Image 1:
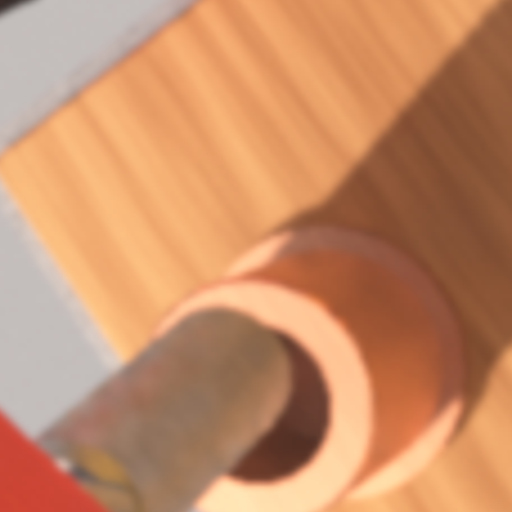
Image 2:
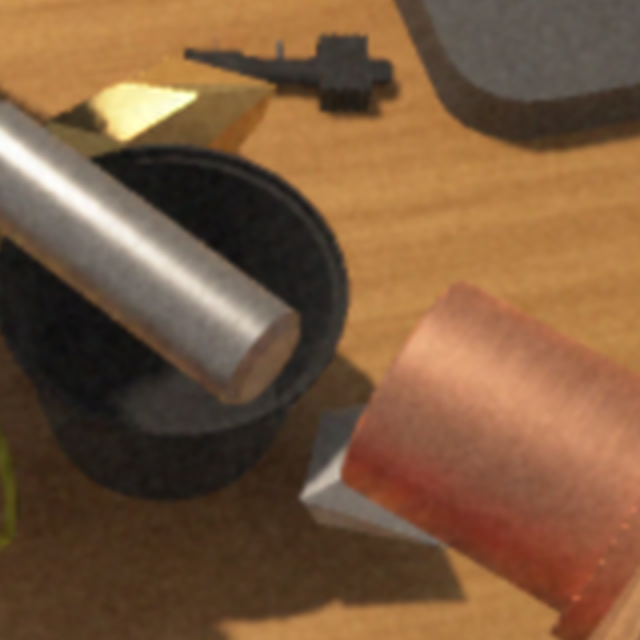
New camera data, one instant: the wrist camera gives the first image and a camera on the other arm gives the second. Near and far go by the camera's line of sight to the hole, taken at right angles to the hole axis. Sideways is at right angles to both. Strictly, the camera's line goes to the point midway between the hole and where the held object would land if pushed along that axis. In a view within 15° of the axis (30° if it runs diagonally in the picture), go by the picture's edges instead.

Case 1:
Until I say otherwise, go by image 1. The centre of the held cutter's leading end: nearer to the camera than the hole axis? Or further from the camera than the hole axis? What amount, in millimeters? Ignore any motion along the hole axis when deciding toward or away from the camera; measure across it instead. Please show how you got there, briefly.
Image 1: leading end at [226, 368], hole at [252, 403]
Image 2: leading end at [269, 365], hole at [400, 381]
Let g be the gap along the axis, d the offset away from image 1's camera, and s the offset downward in image 1
s ≈ -3.4 mm
In image 1 it looks 0.5 mm out along the axis: 0.35 g + 0.94 d + 0.02 s = 0.5
In image 2 it looks 11.3 mm out along the axis: 0.99 g + 0.13 d - 0.06 s = 11.3
Solving: g = 11.7 mm, d = -3.8 mm
So: nearer, 3.8 mm
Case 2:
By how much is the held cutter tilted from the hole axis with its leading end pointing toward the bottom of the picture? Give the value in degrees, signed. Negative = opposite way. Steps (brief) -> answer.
Leading end at [226, 368]
30 mm back along its center line: [106, 483]
If it were straight, that would be at [85, 435]
The difference has a component of 52.7 px toward the bottom of the picture
At about 15.05 px/mm, that's 52.7 / 15.05 = 3.5 mm
Its back end leans asin(3.5 / 30) = 7° that way, so its leading end points toward the top of the picture
So: -7
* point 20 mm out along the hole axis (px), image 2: [216, 277]
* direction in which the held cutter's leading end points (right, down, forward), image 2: [0.74, 0.61, -0.28]
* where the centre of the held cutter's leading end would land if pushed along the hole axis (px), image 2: [376, 427]
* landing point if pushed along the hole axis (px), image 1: [271, 347]
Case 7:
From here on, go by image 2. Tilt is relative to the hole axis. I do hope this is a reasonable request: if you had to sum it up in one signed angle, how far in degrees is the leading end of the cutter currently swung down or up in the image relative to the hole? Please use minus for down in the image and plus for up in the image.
-6°
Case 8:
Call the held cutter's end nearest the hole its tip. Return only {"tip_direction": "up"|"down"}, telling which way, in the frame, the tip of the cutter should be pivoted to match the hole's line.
{"tip_direction": "up"}
